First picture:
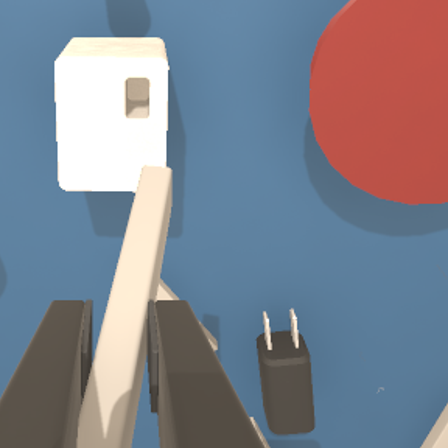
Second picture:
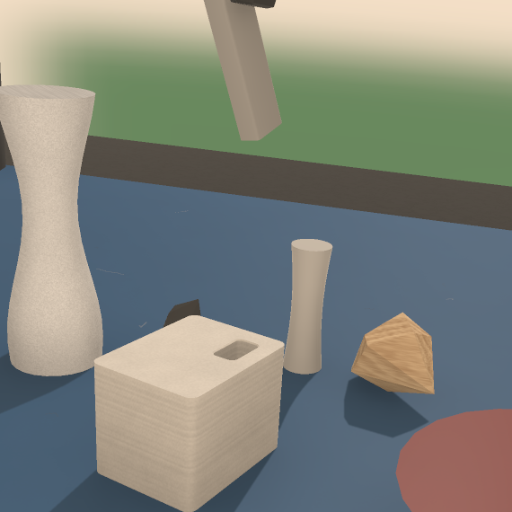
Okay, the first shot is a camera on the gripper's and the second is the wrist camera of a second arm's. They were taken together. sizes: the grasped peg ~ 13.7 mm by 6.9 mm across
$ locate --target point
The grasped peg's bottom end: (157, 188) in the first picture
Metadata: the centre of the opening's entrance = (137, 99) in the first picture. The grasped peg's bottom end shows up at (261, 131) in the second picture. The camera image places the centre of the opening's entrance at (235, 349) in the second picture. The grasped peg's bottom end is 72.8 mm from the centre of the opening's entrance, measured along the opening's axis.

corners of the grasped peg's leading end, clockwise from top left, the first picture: (141, 164), (172, 167), (171, 211), (142, 208)
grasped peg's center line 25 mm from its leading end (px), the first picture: (138, 275)
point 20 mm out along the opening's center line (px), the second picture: (238, 293)
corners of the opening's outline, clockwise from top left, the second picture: (211, 353), (238, 338), (259, 345), (233, 360)
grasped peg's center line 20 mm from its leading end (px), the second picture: (244, 64)
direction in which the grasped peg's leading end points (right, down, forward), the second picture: [0.20, 0.82, 0.53]
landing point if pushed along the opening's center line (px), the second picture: (249, 354)
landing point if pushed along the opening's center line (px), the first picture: (153, 99)
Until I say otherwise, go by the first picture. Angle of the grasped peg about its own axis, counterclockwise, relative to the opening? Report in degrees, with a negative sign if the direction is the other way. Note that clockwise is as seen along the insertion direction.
0
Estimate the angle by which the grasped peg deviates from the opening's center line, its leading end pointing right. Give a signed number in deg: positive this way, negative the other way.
9
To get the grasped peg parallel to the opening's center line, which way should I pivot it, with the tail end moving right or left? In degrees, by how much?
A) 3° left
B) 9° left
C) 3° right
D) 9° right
D
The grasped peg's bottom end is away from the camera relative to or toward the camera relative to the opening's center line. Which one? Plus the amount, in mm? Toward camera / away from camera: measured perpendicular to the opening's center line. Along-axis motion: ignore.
away, 0.2 mm
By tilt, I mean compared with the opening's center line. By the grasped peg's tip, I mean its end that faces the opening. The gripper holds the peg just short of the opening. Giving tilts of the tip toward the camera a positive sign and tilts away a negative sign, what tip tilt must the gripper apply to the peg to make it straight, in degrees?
-17°
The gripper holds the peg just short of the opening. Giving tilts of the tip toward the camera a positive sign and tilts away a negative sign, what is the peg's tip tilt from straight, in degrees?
+17°
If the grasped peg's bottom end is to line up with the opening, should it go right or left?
left
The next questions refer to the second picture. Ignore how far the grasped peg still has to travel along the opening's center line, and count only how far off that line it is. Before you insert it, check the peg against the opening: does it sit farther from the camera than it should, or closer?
Closer
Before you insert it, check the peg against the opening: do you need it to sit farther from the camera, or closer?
Farther
